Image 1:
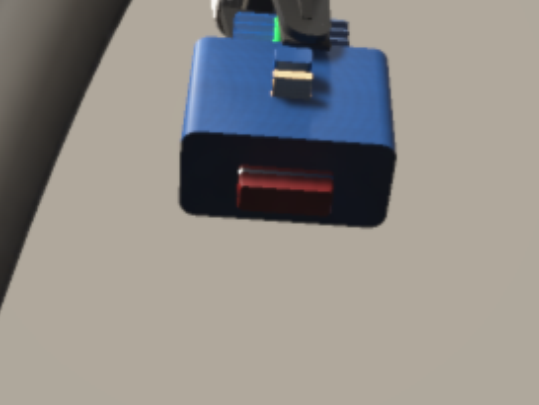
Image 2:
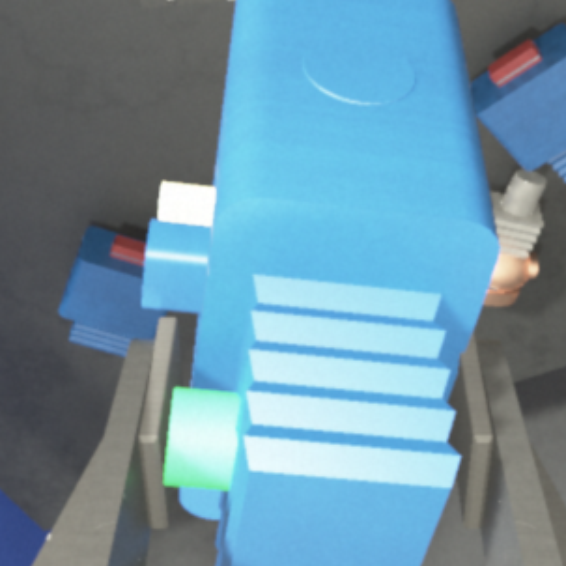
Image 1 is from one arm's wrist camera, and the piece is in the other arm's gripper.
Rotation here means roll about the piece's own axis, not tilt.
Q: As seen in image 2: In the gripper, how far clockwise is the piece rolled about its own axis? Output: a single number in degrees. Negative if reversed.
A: +9
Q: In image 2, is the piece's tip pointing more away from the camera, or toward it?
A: away
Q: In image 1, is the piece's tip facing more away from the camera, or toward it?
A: toward
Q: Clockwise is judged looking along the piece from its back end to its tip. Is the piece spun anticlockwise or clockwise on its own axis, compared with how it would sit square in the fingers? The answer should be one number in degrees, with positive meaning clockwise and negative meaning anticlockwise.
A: +9
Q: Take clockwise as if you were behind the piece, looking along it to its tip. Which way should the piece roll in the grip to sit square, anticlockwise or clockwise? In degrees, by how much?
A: 9° anticlockwise
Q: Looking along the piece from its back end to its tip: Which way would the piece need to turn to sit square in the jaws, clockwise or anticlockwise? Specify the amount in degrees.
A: 9° anticlockwise
